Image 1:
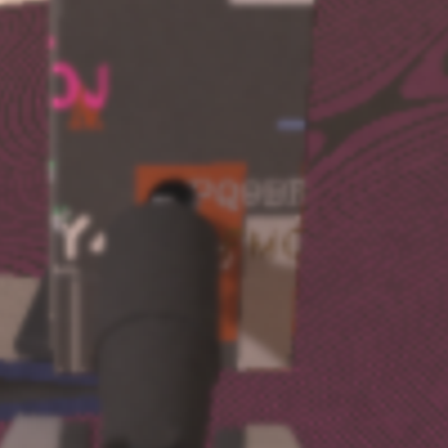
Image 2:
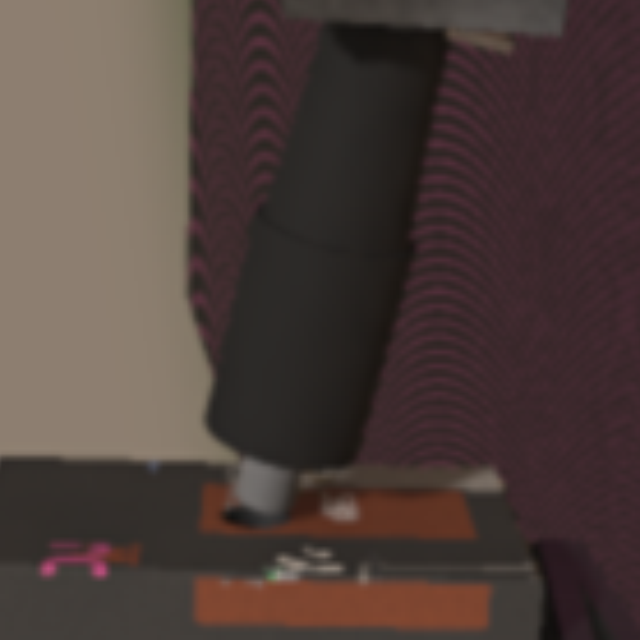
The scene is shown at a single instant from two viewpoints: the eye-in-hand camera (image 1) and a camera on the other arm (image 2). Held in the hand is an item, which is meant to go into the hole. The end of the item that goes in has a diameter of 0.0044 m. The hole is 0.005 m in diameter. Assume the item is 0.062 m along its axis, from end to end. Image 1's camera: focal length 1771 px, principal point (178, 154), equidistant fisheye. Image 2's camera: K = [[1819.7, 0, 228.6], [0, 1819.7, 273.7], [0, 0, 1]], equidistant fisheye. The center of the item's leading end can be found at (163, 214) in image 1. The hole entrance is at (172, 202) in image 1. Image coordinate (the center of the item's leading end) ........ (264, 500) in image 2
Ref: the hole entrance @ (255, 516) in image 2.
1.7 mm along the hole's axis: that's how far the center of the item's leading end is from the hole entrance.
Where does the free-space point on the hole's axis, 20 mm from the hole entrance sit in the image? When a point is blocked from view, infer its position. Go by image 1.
(195, 299)

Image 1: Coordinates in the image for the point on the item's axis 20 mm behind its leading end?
(157, 352)

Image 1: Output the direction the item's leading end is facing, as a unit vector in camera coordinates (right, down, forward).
[0.02, -0.58, 0.81]

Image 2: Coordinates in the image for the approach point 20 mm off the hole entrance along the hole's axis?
(263, 249)

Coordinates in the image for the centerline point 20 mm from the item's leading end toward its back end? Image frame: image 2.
(331, 244)

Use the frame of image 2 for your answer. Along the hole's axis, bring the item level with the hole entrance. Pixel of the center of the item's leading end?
(263, 521)

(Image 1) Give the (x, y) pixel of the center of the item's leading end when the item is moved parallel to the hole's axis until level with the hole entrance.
(161, 207)

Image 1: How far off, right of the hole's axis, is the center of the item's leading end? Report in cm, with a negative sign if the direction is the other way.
-0.12

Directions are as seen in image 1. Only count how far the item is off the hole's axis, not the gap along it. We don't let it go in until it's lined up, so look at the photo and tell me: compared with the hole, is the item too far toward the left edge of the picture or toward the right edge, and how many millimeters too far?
Toward the left edge, 1.2 mm

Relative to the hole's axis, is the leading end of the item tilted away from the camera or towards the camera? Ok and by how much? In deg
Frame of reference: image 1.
10° towards

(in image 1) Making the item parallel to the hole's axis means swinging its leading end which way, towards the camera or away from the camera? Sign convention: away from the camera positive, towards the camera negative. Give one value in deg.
+10

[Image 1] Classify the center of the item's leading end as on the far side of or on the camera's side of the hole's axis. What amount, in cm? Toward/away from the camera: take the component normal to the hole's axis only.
0.03 cm to the far side

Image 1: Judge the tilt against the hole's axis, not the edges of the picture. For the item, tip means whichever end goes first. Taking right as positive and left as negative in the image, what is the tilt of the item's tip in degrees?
9°

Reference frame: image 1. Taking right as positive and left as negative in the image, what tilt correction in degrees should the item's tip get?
-9°
